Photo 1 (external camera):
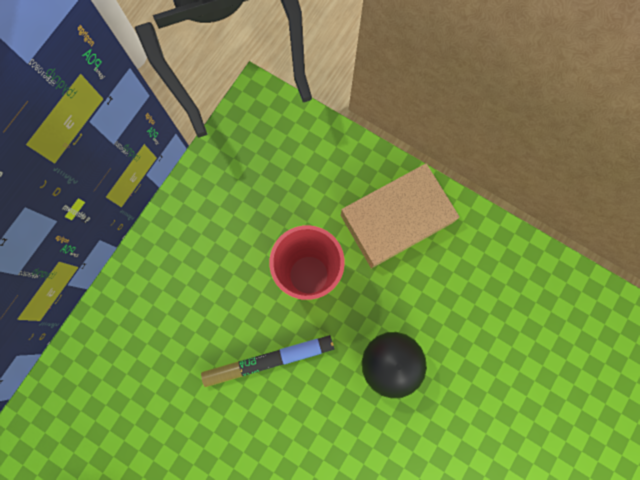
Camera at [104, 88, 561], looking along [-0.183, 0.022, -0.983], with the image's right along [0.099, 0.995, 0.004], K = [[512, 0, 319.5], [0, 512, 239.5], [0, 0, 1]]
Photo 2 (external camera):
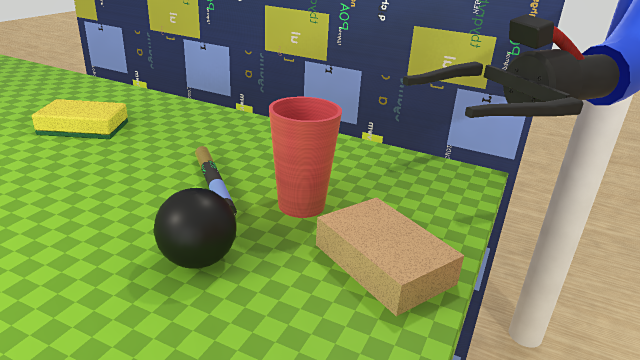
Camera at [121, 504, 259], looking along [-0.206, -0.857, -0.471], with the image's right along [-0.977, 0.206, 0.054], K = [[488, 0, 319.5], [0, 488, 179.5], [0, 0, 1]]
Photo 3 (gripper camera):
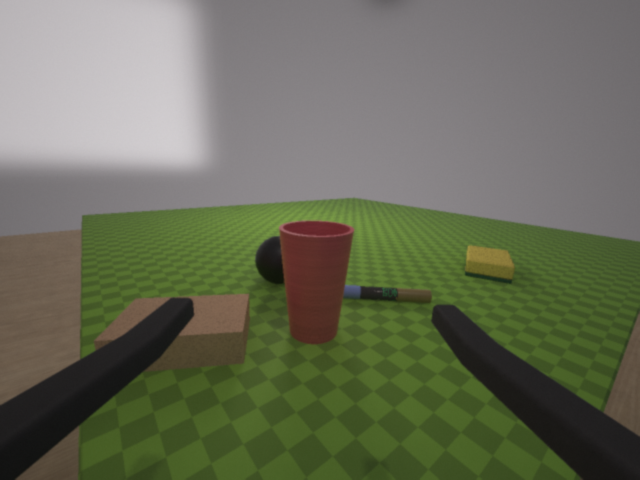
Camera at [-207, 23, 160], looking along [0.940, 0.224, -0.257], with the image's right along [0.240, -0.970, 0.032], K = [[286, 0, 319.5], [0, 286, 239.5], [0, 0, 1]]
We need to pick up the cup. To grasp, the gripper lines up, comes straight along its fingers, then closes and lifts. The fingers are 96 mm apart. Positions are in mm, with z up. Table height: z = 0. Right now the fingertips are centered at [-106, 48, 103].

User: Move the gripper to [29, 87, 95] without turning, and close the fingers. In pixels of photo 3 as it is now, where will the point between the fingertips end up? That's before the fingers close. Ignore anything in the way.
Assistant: [311, 239]

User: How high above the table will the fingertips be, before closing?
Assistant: 95 mm

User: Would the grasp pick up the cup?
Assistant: Yes.

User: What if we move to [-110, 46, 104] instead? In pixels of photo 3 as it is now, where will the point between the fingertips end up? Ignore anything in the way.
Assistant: [316, 313]

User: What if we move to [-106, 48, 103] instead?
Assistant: [314, 311]

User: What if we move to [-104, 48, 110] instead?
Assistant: [315, 290]

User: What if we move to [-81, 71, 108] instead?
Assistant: [283, 269]

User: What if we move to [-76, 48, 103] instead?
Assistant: [329, 282]

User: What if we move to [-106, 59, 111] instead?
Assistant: [288, 289]

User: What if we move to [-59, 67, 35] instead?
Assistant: [302, 368]

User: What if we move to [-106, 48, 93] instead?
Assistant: [313, 331]
